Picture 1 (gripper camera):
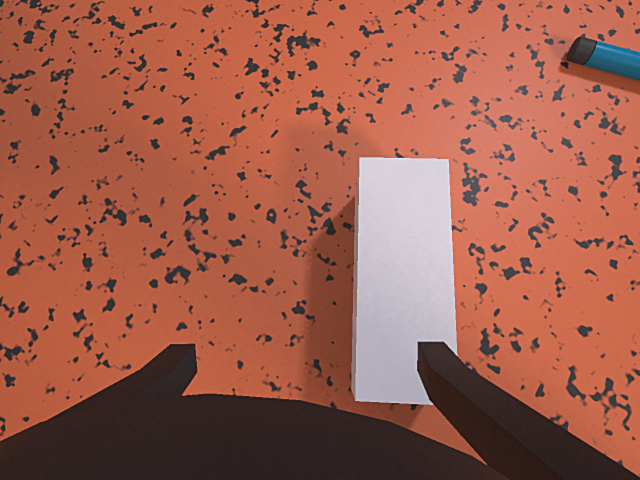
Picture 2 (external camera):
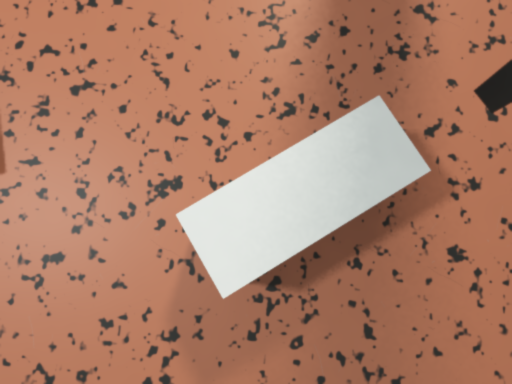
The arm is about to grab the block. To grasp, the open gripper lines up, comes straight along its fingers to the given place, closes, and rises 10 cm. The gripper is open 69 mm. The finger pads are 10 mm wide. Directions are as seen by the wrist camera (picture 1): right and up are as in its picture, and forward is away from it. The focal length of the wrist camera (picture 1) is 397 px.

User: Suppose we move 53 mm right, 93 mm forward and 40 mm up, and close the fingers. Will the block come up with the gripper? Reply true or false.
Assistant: true
